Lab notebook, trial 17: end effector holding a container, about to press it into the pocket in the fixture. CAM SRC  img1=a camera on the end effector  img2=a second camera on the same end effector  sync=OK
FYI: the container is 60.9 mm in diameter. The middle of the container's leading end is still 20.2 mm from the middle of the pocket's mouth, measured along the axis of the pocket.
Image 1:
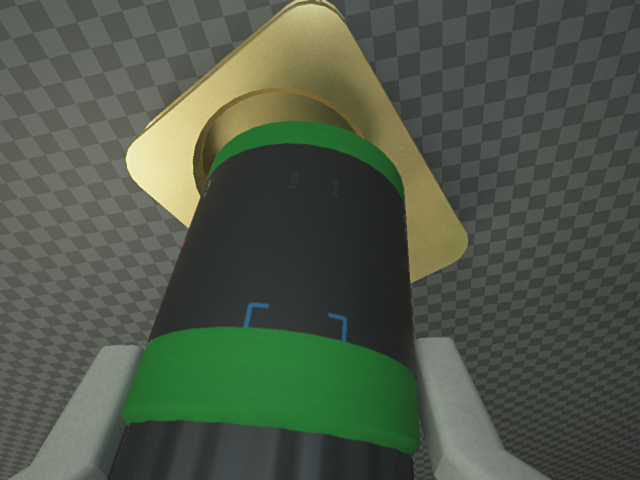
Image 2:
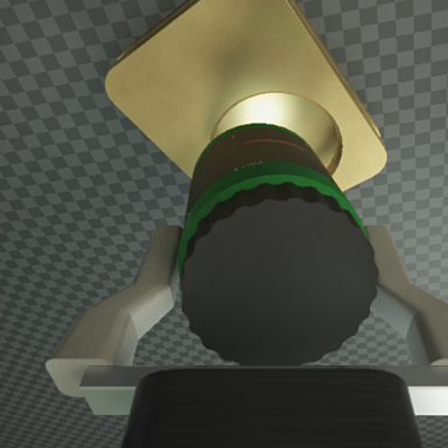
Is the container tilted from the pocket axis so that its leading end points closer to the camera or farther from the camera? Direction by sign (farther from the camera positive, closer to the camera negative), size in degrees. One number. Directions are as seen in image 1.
-18

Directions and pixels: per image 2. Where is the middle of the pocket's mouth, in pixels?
(276, 151)

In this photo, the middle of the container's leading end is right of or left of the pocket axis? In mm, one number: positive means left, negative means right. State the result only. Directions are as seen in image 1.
-8

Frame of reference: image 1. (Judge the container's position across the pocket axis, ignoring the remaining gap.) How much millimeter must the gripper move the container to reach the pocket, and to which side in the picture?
8 mm to the left

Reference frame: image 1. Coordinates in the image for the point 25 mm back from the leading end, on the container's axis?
(297, 262)

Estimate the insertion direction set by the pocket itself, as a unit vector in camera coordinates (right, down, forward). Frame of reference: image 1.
[-0.03, -0.61, 0.79]

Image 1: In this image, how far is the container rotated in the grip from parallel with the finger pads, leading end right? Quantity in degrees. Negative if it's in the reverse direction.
7

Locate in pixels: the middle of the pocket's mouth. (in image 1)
(284, 179)

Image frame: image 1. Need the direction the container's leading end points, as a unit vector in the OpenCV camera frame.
[0.09, -0.81, 0.58]

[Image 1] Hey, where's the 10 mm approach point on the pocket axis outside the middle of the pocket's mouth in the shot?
(282, 193)

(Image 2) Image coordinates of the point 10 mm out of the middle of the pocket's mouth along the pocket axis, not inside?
(276, 163)

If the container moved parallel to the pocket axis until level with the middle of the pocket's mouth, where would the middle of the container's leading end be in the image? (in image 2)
(258, 159)

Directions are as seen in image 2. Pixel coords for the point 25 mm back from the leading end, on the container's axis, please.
(262, 207)

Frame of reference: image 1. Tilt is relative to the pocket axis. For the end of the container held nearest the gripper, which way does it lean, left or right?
left

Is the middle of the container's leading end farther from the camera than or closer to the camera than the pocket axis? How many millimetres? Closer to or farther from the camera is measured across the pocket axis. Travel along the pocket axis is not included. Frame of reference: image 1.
6 mm closer

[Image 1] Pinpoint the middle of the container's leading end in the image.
(307, 195)

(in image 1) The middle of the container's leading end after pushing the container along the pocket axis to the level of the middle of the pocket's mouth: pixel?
(307, 166)

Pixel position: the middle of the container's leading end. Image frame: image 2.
(257, 184)

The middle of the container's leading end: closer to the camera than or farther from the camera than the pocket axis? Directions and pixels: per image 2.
farther
